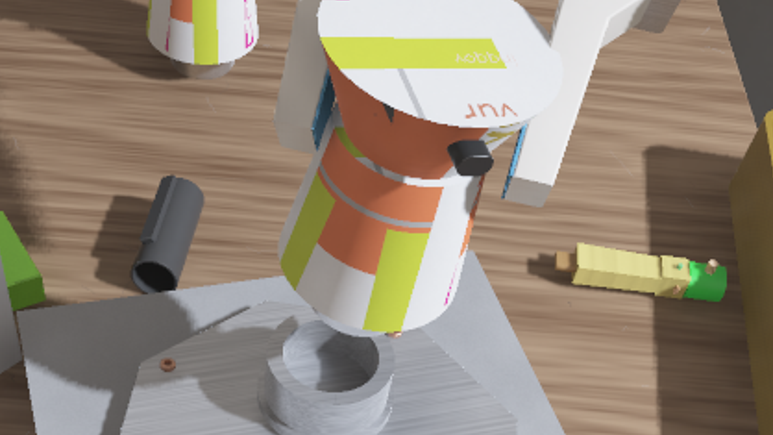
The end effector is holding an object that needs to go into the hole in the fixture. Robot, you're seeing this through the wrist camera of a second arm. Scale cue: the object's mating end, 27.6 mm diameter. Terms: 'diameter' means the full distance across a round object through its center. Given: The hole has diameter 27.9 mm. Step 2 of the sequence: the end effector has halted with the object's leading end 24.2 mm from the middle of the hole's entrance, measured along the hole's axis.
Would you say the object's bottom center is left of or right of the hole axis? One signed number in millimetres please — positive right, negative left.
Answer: 4.4
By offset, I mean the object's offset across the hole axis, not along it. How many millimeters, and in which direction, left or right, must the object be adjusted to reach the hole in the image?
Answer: 4.4 mm, left
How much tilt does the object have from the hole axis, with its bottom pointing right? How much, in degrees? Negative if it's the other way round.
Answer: -6
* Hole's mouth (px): (331, 355)
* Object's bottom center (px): (356, 298)
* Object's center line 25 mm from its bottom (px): (380, 227)
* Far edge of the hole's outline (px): (336, 320)
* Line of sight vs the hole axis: 43°
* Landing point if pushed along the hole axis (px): (345, 361)
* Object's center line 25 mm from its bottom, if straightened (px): (369, 224)
